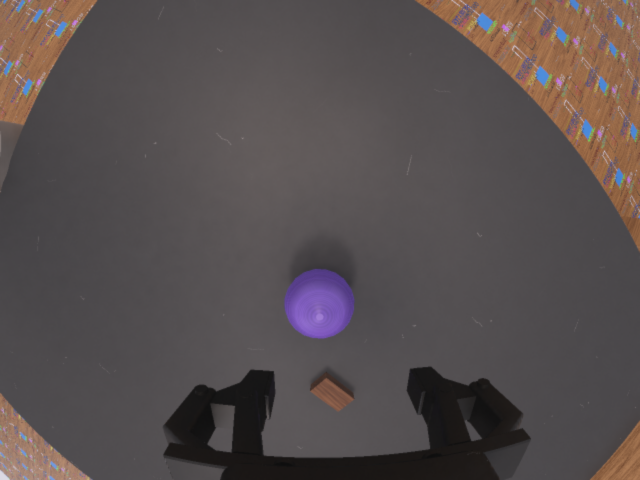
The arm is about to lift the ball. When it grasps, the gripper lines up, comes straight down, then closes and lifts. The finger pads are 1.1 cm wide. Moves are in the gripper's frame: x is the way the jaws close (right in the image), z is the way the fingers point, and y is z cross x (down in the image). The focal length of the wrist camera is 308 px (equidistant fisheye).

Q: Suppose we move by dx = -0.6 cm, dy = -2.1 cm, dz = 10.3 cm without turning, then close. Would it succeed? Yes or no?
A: No

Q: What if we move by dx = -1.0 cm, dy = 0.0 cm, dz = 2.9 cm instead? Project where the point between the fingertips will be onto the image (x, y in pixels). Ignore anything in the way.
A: [315, 348]

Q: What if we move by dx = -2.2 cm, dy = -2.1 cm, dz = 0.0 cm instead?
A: [281, 333]
